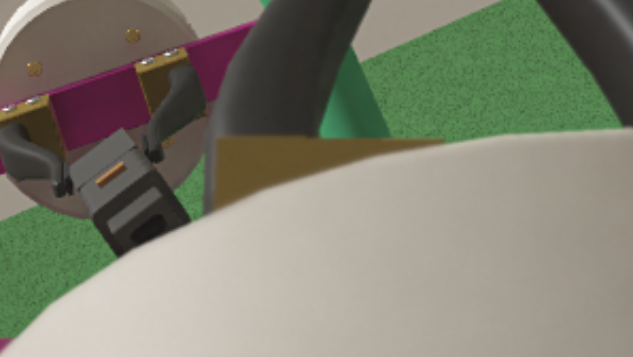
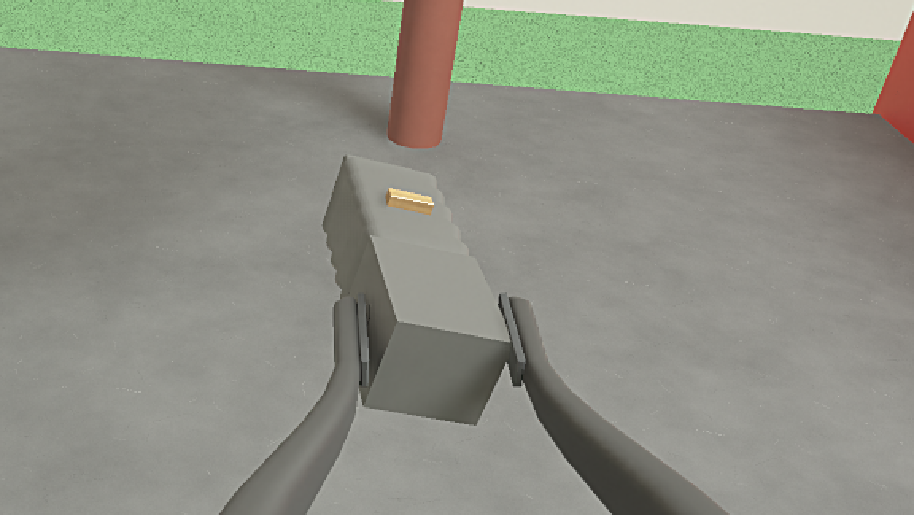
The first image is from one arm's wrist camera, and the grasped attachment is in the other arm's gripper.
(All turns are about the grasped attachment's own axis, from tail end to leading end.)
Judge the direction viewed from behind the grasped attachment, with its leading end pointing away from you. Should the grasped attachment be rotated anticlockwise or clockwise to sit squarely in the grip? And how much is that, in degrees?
17° anticlockwise
